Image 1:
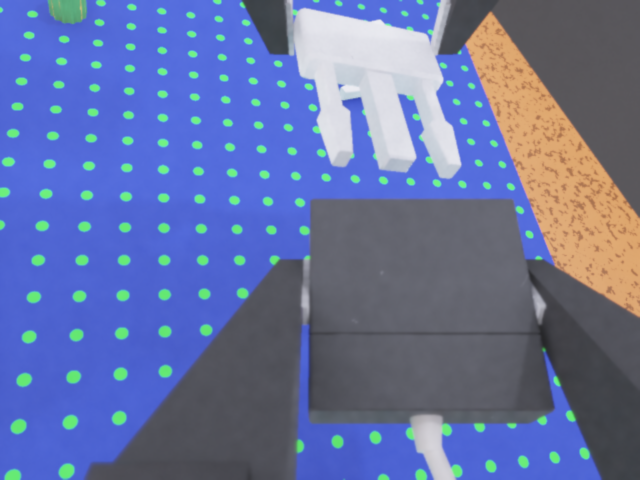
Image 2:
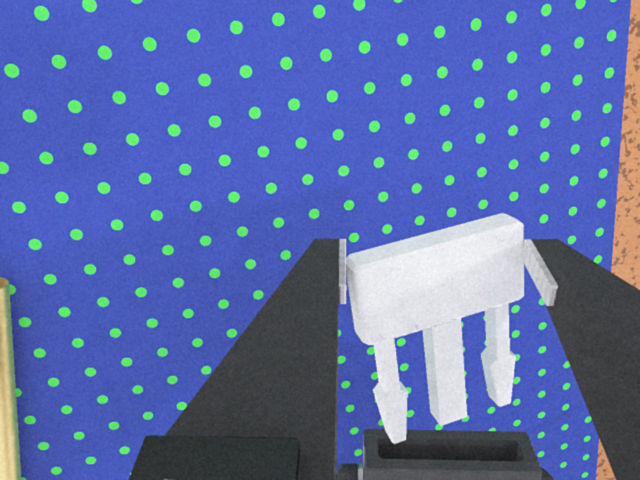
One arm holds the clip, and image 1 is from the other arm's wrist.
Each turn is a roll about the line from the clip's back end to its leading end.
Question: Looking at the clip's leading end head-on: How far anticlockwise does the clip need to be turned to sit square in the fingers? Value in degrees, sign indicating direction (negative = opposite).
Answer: 18.7
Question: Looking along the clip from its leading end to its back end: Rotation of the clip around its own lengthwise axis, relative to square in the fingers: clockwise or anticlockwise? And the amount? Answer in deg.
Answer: 18.7° clockwise
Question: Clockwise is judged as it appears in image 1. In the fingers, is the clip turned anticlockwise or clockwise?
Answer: Clockwise
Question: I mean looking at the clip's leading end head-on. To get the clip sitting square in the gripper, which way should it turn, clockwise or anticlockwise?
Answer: Anticlockwise
